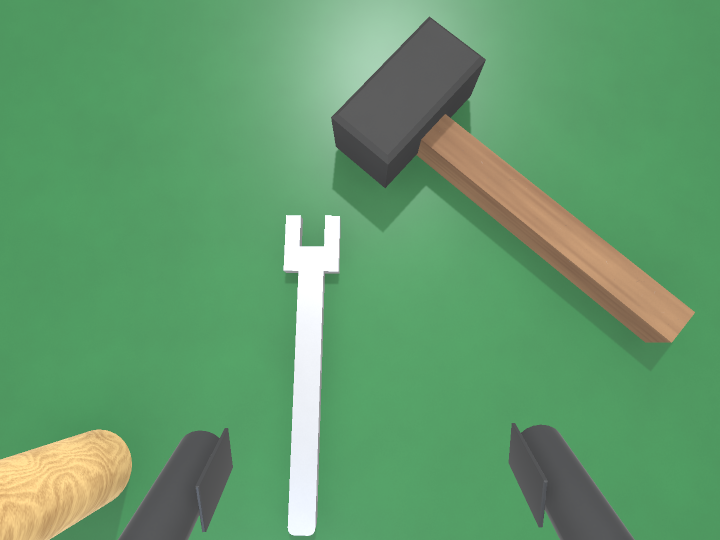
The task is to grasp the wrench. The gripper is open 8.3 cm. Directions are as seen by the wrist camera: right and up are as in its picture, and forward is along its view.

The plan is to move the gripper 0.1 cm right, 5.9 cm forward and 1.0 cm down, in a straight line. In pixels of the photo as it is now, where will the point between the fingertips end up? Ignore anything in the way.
[368, 412]

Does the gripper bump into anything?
No

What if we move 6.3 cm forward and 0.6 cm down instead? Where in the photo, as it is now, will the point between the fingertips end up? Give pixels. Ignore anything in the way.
[366, 400]

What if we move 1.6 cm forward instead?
[368, 425]

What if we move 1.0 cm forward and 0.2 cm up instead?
[369, 427]

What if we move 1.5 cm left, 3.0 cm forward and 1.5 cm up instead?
[326, 370]
